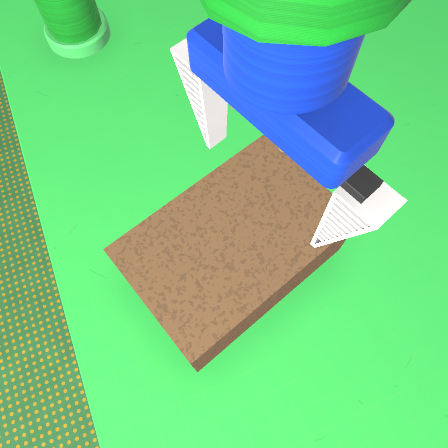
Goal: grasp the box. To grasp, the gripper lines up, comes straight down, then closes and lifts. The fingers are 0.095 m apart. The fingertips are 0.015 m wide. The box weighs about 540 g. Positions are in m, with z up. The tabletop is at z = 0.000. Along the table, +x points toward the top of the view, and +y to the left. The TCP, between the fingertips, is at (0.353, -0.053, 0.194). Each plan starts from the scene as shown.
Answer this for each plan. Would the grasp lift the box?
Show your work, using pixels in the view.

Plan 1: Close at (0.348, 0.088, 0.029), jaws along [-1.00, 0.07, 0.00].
Open fingertips: (106, 316) and (123, 228)
Their height above the table: 0.029 m
Way in: clear.
The fingers overlap it by 0.053 m from their tips.
They meet a corner or a slope.
That's too steep for friction to hold.
Answer: No

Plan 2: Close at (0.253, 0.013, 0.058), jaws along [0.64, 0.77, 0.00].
Open fingertips: (142, 328) and (223, 402)
Their height above the table: 0.058 m
Way in: clear.
The fingers overlap it by 0.024 m from their tips.
They meet a corner or a slope.
That's too steep for friction to hold.
Answer: No
